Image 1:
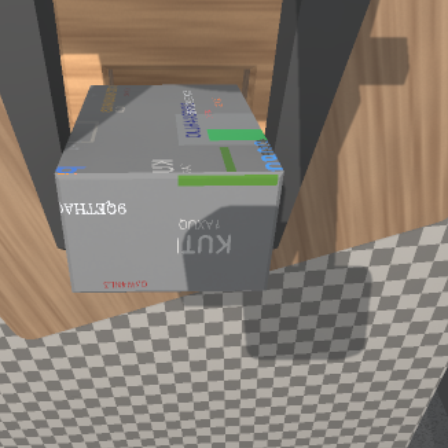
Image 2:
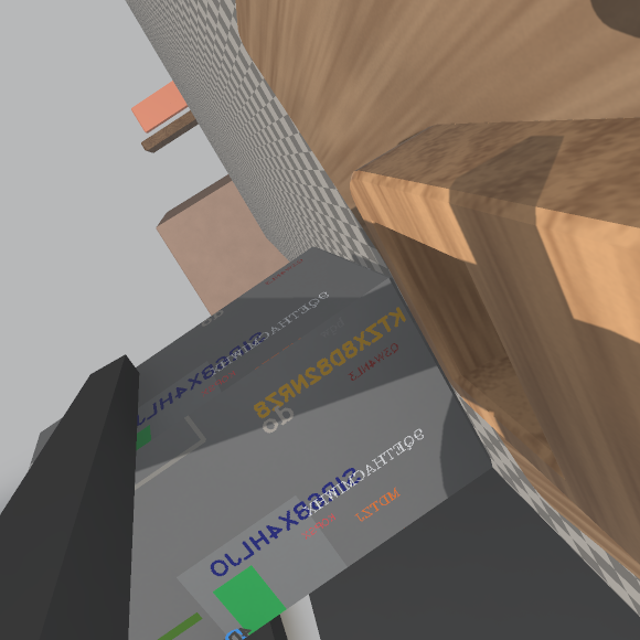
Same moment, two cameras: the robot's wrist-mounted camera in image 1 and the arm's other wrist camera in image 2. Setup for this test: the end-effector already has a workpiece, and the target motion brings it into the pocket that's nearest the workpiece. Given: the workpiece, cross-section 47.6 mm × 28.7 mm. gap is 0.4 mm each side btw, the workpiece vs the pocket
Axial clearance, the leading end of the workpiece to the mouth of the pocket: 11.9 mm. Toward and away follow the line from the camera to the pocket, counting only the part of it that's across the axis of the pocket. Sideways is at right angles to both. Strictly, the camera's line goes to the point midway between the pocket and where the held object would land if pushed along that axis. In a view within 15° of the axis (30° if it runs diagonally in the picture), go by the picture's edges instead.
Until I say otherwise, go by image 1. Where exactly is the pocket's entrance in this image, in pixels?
(178, 116)
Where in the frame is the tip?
(164, 131)
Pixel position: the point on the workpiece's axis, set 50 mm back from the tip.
(167, 186)
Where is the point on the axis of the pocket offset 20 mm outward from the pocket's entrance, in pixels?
(179, 142)
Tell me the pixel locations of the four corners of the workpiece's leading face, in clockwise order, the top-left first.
(93, 87), (233, 86), (227, 170), (101, 171)
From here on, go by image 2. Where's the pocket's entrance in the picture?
(456, 335)
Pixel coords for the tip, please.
(397, 343)
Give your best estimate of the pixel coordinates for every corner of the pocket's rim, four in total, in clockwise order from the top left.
(377, 228), (460, 267), (552, 465), (454, 378)
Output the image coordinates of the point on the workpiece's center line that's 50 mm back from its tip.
(209, 472)
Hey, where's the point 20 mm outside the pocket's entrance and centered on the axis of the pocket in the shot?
(373, 377)
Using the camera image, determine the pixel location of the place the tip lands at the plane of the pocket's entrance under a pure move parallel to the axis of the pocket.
(448, 317)
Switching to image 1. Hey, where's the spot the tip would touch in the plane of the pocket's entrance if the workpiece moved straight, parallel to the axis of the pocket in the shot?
(164, 116)
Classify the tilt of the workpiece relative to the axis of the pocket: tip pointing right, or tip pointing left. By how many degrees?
Left, 1°
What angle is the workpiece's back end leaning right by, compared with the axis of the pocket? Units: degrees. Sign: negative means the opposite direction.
1
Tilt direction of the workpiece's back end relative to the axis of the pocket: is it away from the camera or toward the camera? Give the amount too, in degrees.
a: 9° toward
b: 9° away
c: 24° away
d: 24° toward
a
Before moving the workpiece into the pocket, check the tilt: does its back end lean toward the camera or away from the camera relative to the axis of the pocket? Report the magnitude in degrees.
Toward, 9°
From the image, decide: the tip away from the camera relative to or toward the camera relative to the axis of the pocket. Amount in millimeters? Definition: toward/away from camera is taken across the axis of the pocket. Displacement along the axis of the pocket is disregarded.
Toward, 0.3 mm
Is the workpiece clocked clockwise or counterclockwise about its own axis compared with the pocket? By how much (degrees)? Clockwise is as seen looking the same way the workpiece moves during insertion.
0°
